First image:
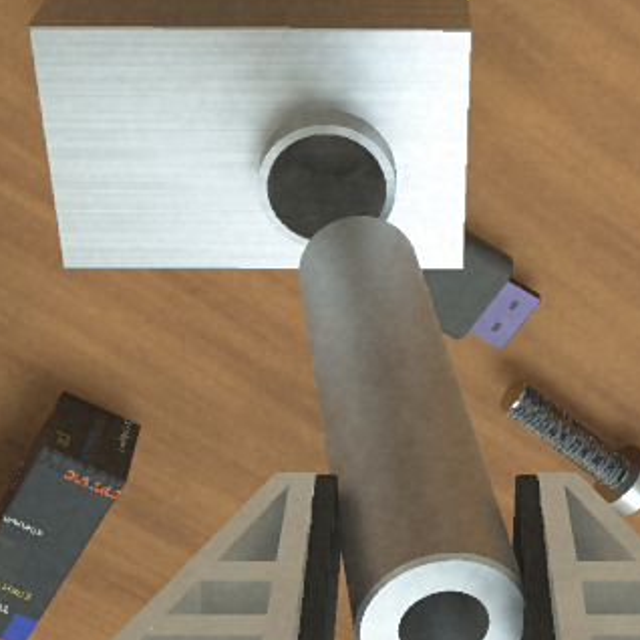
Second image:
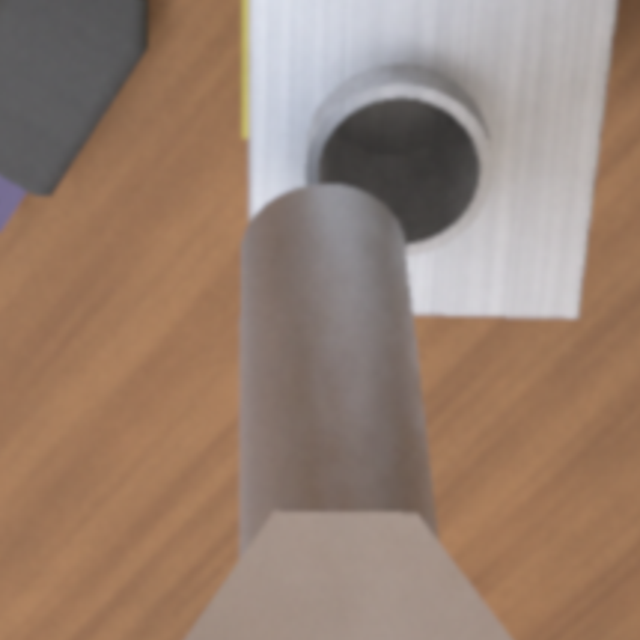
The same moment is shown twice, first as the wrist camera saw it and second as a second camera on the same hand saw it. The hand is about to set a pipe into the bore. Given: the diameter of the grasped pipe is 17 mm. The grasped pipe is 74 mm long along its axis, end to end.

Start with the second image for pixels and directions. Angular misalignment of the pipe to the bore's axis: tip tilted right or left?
left
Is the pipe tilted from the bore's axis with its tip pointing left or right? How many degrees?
left, 1.6°
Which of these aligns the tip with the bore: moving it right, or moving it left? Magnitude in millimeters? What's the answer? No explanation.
right, 8 mm
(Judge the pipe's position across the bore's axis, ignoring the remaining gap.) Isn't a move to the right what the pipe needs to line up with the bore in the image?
Yes
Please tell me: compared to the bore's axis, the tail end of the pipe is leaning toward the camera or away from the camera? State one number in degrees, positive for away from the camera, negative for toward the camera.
7.3
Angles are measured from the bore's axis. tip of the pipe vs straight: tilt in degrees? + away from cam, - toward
-7.3°
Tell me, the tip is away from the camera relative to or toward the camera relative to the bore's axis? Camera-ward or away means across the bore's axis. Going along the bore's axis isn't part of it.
away
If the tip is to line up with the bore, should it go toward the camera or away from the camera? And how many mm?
toward, 4 mm
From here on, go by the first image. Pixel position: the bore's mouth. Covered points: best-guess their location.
[326, 189]
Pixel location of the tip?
[358, 270]
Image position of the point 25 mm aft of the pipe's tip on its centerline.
[380, 361]
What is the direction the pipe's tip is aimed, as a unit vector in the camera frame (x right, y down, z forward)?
[-0.15, -0.51, 0.85]
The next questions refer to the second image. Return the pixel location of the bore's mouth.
[399, 173]
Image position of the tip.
[323, 253]
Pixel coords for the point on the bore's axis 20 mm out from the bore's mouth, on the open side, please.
[405, 263]
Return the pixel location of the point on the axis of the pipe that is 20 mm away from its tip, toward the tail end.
[330, 376]
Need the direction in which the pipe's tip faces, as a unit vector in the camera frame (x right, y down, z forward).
[-0.04, -0.67, 0.74]
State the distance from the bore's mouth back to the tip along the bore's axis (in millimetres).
10 mm
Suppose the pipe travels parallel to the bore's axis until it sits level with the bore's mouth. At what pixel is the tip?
[323, 210]
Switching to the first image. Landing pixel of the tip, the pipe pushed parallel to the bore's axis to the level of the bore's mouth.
[359, 238]
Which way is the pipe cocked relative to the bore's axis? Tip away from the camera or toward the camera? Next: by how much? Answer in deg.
away, 2.6°
